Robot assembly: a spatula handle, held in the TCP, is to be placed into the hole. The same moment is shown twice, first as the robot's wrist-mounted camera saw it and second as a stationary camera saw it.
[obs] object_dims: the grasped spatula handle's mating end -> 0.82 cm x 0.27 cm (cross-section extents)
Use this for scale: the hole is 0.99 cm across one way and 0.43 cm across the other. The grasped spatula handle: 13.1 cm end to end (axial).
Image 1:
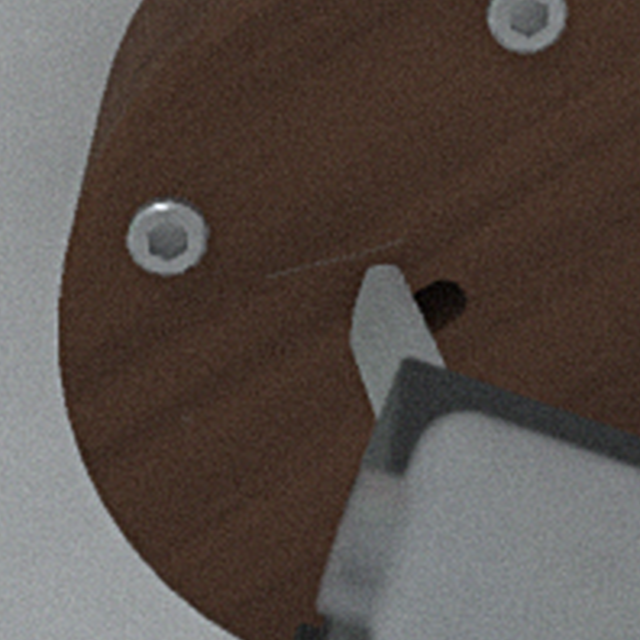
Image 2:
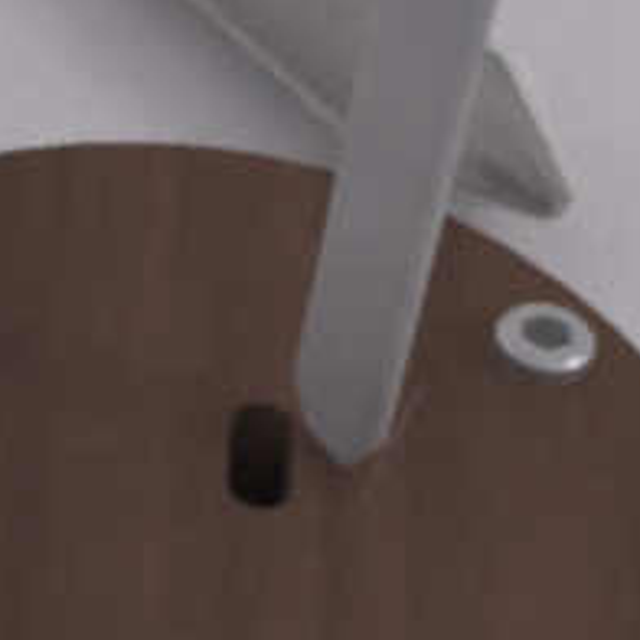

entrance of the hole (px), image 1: (415, 319)
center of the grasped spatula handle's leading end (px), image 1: (369, 292)
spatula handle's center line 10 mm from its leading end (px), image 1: (387, 337)
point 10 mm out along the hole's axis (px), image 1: (426, 372)
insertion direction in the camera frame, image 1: [-0.15, -0.25, 0.96]
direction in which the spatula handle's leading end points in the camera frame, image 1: [-0.23, -0.20, 0.95]
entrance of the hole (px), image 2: (261, 455)
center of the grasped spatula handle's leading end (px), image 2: (332, 439)
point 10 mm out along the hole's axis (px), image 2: (281, 348)
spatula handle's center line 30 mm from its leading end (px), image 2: (404, 130)
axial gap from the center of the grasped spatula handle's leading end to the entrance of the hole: 0 mm
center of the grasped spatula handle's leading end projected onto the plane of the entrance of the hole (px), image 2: (331, 443)
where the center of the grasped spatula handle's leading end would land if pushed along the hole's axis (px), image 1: (368, 290)
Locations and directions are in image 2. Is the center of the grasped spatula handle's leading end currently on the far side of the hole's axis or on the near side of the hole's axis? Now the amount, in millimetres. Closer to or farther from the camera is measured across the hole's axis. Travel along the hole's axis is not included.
far side, 2 mm
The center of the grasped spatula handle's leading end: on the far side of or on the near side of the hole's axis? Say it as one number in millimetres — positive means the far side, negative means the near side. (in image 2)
+2
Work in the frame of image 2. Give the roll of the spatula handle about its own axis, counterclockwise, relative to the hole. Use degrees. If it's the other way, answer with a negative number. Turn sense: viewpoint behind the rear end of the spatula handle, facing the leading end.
+39
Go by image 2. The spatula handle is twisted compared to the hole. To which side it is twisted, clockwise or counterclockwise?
Counterclockwise
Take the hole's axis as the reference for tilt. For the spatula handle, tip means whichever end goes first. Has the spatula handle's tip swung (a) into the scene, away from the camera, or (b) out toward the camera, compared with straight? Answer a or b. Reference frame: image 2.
a
